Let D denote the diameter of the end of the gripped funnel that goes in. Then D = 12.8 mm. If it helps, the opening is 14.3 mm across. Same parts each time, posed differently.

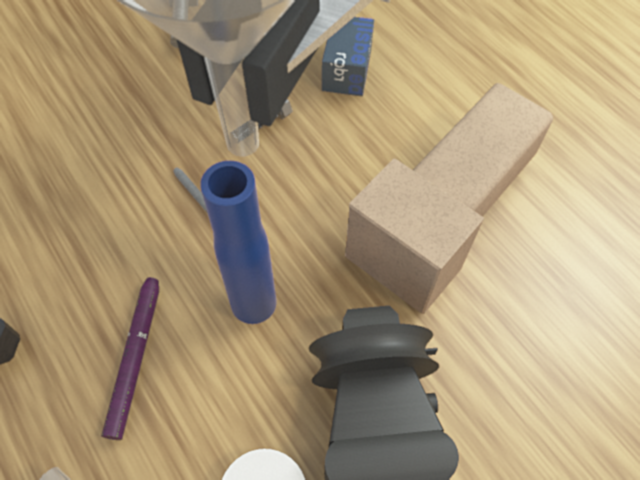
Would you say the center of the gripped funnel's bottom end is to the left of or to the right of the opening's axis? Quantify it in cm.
Right, 0.75 cm

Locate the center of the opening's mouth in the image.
[227, 182]

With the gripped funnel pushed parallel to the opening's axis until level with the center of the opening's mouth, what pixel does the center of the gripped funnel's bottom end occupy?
[251, 193]

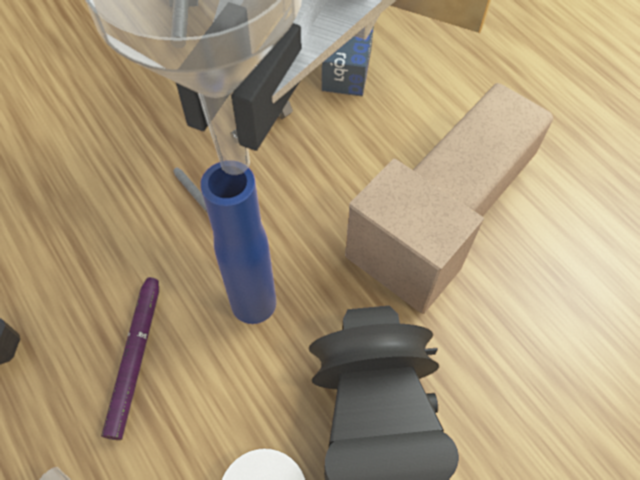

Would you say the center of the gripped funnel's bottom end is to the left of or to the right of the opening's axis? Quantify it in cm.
Right, 0.41 cm

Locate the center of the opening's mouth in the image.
[227, 182]

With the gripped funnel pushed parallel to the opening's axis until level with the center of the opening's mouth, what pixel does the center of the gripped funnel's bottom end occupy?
[237, 176]

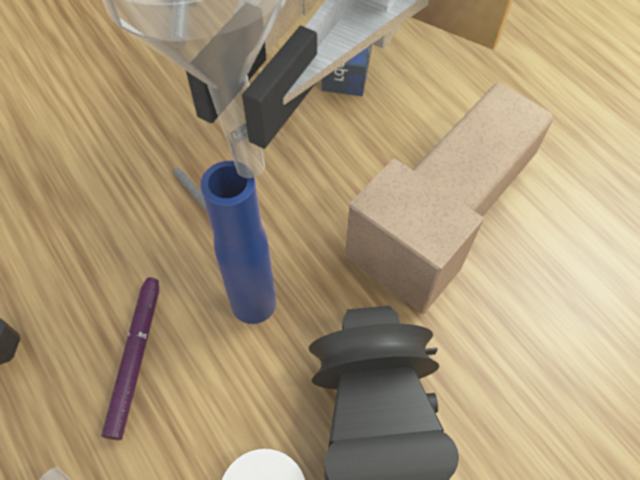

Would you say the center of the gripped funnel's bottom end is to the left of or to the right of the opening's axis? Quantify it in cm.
Right, 0.93 cm

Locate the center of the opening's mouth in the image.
[227, 182]

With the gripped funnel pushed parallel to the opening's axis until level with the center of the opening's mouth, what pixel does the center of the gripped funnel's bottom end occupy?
[251, 170]

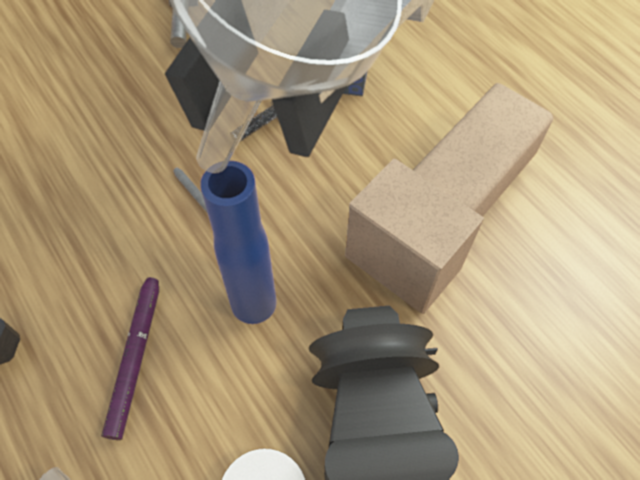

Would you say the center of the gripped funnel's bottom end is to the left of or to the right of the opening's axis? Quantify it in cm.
Left, 0.35 cm

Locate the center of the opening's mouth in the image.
[227, 182]

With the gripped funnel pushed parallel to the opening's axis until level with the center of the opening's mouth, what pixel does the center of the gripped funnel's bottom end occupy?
[220, 194]

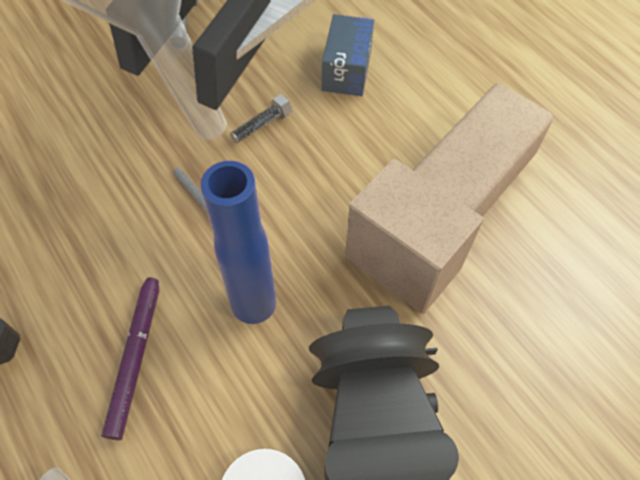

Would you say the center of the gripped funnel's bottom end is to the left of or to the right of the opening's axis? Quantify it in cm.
Left, 0.14 cm

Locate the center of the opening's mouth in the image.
[227, 182]

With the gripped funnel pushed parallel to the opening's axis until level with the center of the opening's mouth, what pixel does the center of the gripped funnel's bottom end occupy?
[223, 180]
